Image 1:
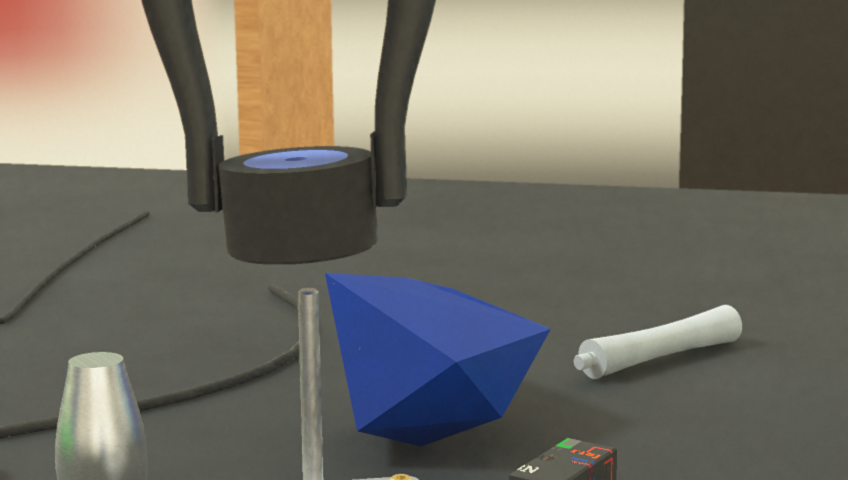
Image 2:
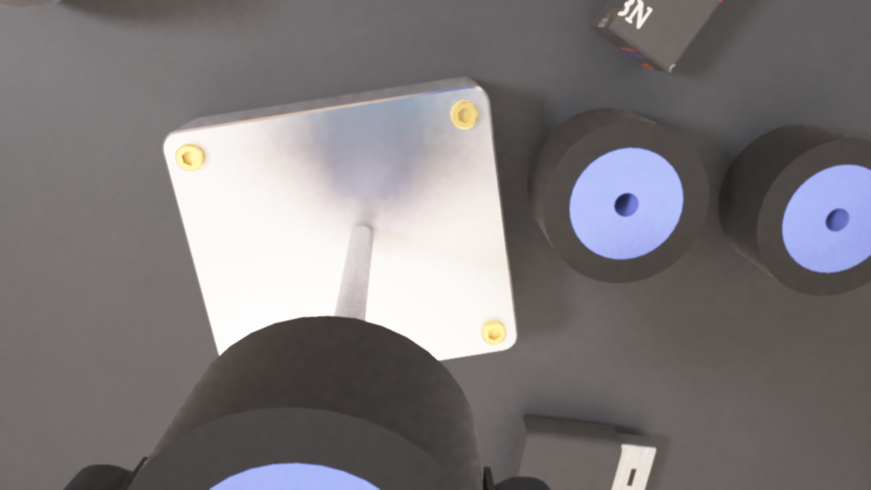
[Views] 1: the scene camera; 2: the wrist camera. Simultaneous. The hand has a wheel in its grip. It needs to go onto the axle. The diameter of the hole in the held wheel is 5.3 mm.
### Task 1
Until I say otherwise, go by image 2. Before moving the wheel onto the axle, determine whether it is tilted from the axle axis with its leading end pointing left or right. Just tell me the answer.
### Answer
right

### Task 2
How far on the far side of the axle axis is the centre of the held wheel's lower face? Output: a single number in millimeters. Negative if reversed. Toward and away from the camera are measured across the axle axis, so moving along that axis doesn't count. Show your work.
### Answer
Image 2: leading end at x=332, y=447, axle at x=342, y=367
Image 1: leading end at x=303, y=247, axle at x=308, y=289
Let g be the gap along the axis, d the offset away from image 2's camera, and s the offset to the right in image 2
s ≈ 0.3 mm
In image 2 it looks 9.8 mm out along the axis: 0.46 g + 0.89 d = 9.8
In image 1 it looks 10.1 mm out along the axis: 0.97 g - 0.24 d - 0.06 s = 10.1
Solving: g = 11.7 mm, d = 5.0 mm
Answer: +5.0

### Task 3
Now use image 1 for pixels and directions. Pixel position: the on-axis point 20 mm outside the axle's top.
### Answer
x=306, y=208

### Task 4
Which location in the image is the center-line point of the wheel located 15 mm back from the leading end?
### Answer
x=297, y=185

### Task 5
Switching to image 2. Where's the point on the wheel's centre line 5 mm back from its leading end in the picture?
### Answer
x=326, y=472

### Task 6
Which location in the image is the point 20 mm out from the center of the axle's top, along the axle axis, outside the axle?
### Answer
x=329, y=452

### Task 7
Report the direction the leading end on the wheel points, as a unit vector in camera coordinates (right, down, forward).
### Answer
[0.00, -0.31, 0.95]

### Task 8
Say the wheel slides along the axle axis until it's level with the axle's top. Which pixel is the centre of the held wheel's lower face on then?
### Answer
x=339, y=399

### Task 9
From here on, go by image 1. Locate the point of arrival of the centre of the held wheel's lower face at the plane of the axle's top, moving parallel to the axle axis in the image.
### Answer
x=304, y=294

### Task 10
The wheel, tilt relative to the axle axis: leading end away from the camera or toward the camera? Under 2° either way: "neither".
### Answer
neither
